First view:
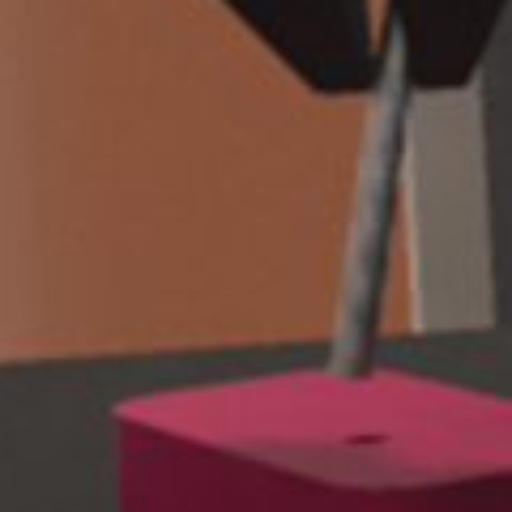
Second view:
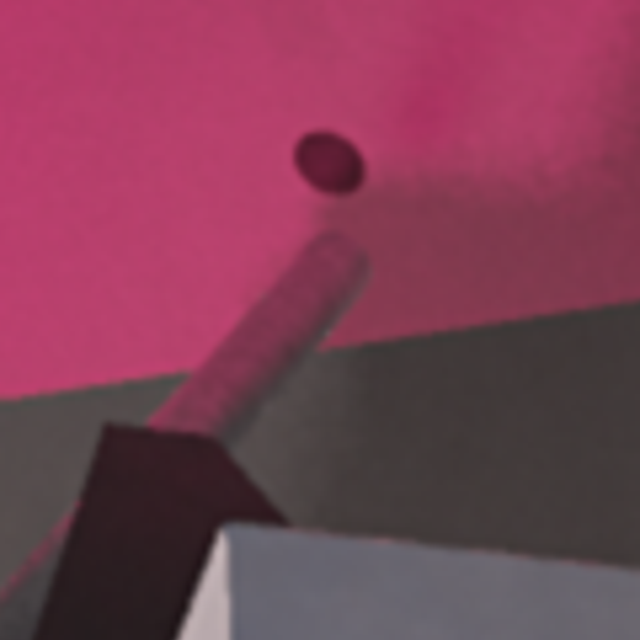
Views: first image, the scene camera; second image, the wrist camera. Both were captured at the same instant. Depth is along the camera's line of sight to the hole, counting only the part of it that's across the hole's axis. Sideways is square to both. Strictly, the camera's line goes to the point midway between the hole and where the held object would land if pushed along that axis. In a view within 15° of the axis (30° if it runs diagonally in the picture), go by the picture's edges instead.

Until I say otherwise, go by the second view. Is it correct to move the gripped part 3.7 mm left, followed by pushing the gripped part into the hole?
No. Tilt the gripped part's rear end 5° right and 10° farther from the camera, pivoting on its leading end. Then make that move, and push it straight in.
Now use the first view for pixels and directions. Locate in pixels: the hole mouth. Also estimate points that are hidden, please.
(367,439)
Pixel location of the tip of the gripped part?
(350,376)
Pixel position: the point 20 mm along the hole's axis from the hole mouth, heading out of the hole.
(356,251)
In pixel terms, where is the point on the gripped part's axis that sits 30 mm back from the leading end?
(391,93)
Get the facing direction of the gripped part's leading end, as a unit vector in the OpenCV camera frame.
[-0.14, 0.99, -0.04]
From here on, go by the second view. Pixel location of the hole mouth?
(329,163)
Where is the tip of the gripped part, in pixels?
(337,265)
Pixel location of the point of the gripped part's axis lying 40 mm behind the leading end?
(33,624)
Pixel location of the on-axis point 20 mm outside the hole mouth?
(202,363)
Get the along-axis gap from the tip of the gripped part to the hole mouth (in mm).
7.4 mm
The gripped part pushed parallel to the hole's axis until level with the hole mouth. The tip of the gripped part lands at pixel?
(379,195)
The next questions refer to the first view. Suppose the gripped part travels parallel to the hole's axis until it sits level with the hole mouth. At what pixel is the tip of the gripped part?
(354,446)
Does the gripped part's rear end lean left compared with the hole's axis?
no
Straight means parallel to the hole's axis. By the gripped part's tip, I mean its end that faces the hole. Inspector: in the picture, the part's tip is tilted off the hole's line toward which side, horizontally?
Left
